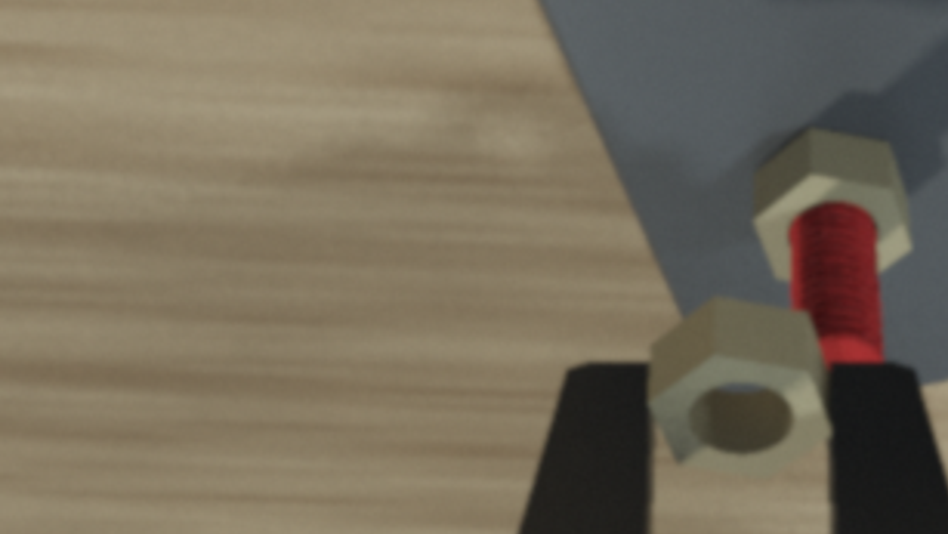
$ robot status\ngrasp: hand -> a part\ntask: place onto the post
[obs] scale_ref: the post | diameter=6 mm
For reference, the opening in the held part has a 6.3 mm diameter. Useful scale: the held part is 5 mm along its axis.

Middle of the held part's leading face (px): (741, 356)
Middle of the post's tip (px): (838, 370)
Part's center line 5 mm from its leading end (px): (741, 417)
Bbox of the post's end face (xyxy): [793, 338, 883, 400]
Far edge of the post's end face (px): (838, 401)
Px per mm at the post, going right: 15.6
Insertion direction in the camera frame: [0.00, -0.77, 0.64]
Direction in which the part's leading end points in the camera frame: [0.00, -0.77, 0.64]
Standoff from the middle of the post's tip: 0.005 m
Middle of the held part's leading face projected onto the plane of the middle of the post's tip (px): (741, 297)
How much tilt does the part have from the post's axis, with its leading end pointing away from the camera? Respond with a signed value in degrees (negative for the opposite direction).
0
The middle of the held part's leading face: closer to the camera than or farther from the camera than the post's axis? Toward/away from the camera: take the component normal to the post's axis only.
Closer
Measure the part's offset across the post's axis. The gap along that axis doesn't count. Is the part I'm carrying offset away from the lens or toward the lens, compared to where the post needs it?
It's offset toward the lens.
